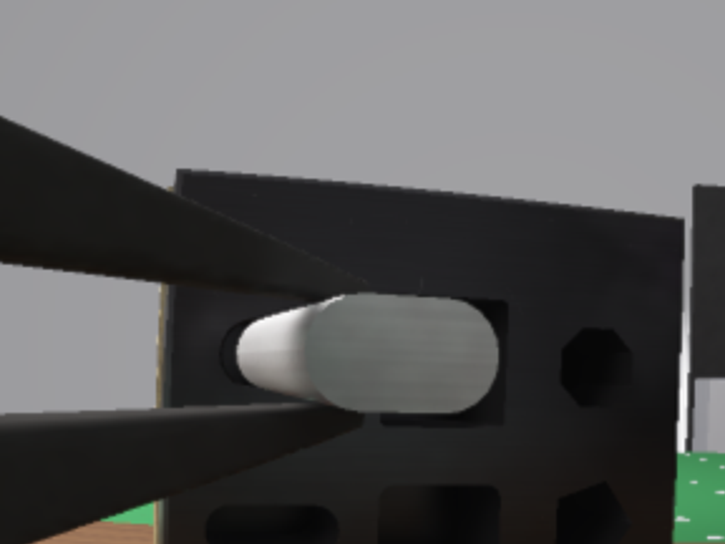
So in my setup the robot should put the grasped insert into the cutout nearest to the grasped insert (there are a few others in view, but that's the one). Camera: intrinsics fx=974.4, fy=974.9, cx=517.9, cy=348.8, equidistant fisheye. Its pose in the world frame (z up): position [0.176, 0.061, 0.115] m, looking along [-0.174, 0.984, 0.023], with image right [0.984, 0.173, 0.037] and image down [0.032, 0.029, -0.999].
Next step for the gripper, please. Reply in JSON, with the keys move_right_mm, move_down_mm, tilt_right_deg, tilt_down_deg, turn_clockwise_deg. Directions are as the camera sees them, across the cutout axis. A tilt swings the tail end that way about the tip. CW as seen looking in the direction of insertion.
{"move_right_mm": -0.1, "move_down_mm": 0.0, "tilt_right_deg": 0, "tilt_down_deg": 0, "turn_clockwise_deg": 0}
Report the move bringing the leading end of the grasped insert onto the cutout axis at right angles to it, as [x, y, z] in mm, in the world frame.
[-0.1, 0.0, 0.0]
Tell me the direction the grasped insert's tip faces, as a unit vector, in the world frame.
[-0.53, 0.85, 0.00]
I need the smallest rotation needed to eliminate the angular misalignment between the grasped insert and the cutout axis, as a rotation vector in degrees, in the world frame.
[0, 0, 0]
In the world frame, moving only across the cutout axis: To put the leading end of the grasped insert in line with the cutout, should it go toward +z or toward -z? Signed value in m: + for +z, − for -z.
0.000
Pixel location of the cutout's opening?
(277, 355)
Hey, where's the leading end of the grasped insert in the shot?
(297, 355)
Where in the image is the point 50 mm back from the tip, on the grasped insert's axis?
(343, 354)
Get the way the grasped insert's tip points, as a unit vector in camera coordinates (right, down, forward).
[-0.38, 0.01, 0.93]
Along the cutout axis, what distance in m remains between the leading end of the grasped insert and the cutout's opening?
Unclear from nearly end-on: roughly 0.025 to 0.051 m. A look from the side would settle it.
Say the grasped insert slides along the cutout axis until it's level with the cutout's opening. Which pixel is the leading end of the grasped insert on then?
(277, 355)
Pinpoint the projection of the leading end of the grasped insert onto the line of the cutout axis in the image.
(297, 355)
